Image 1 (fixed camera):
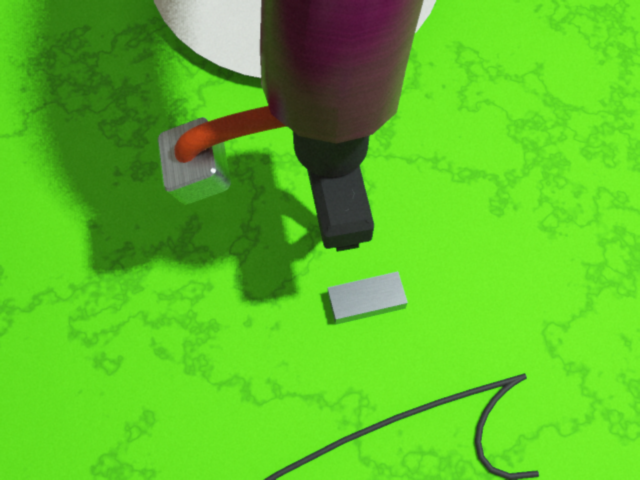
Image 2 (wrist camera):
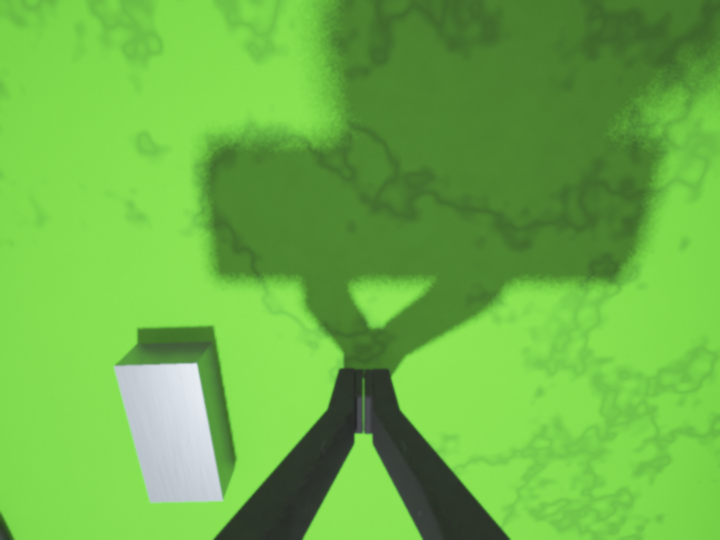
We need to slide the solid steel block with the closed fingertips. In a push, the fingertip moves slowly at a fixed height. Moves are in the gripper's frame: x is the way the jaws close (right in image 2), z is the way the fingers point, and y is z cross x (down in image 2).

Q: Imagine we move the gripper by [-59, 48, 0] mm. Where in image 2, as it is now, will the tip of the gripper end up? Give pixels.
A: [196, 501]

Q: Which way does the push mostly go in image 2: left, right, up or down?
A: left

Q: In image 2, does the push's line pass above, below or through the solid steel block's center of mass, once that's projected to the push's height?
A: Below it

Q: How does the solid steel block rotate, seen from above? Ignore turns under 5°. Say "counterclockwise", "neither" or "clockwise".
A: clockwise
